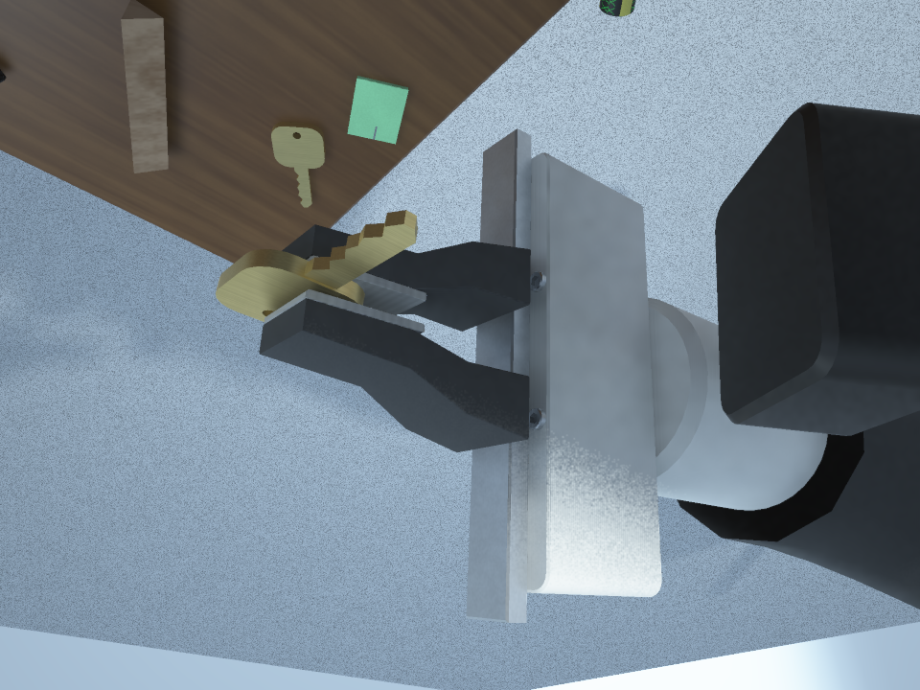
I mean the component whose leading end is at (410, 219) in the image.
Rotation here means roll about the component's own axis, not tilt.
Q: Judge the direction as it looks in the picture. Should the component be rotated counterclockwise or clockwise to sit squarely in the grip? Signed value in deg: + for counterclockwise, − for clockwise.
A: 5
